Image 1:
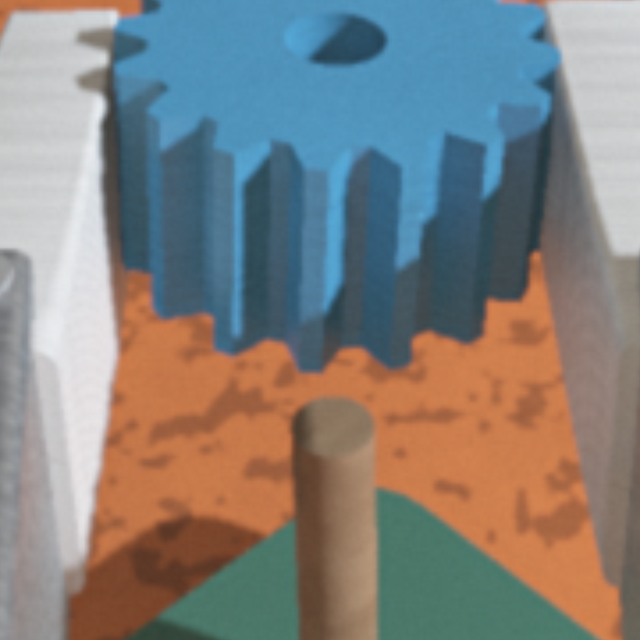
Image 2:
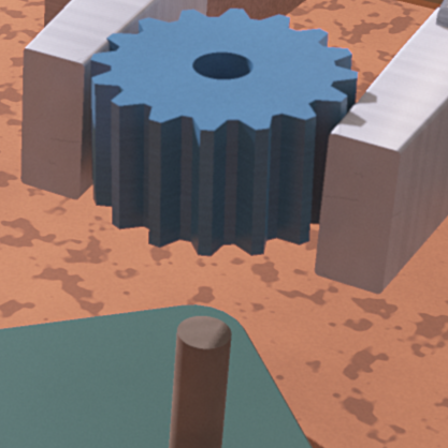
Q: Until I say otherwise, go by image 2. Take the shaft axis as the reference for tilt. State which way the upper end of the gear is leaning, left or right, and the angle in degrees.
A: Left, 3 degrees

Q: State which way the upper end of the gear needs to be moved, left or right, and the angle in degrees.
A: Right, 3 degrees

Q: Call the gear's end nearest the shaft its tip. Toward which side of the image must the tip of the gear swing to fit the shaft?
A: Left

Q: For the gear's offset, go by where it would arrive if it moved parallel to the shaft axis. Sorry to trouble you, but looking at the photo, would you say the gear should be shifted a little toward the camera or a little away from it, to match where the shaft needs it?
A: toward

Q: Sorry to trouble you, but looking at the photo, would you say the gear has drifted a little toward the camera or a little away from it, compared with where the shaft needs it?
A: away

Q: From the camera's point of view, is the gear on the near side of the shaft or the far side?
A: The far side.
